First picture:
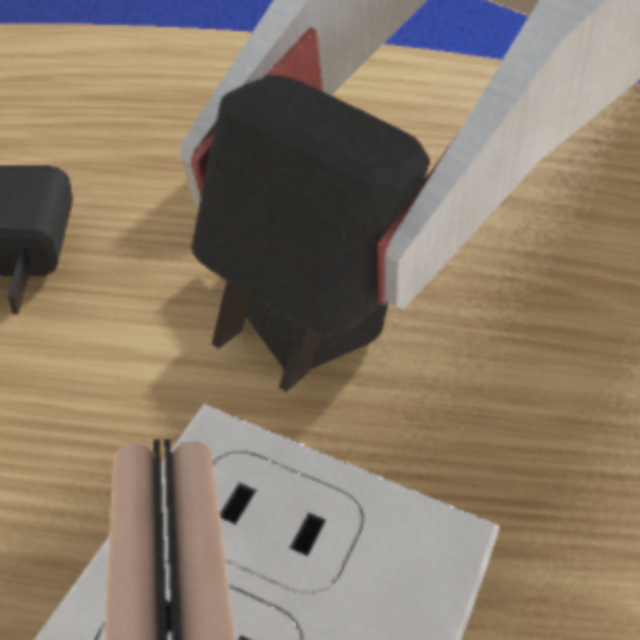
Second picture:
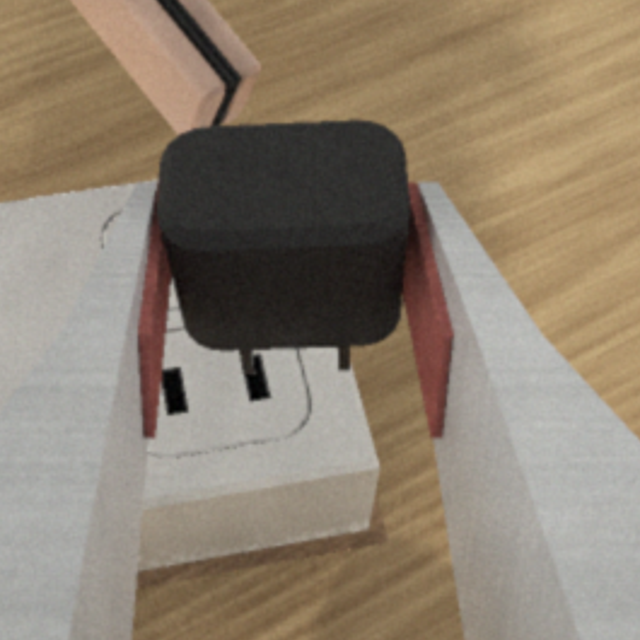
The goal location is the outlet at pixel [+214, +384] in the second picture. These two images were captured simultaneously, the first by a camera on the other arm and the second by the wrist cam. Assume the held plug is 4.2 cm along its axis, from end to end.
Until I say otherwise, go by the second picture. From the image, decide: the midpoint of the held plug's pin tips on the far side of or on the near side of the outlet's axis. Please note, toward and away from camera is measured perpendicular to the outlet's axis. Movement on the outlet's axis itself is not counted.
near side
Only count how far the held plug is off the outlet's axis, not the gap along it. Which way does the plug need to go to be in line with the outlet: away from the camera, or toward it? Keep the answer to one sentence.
It needs to go away from the camera.
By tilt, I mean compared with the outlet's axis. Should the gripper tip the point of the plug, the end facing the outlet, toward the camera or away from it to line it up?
Toward the camera
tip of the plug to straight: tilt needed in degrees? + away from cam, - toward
-5°
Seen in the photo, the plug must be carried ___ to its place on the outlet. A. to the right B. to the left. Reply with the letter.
B
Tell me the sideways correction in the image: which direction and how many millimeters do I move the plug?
Left, 12 mm
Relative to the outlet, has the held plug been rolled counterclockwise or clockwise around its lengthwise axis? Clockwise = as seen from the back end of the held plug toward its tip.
clockwise
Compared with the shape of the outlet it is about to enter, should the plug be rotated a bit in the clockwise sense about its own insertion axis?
No
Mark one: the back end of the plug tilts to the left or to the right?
left
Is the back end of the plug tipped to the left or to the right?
left
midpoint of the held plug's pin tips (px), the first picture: (259, 360)
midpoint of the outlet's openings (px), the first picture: (272, 518)
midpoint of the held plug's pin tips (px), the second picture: (295, 352)
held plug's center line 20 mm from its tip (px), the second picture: (289, 278)
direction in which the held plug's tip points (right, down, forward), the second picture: [0.07, 0.52, 0.85]
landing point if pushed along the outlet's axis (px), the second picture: (291, 432)
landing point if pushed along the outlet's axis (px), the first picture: (245, 453)
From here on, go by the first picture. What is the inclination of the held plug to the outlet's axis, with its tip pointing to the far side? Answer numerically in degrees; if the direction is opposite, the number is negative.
-3
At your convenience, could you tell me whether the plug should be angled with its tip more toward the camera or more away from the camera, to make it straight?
Away
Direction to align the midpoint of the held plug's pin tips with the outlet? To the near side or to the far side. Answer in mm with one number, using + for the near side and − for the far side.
13
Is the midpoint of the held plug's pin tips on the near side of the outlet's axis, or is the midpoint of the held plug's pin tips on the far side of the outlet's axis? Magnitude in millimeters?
13 mm to the far side
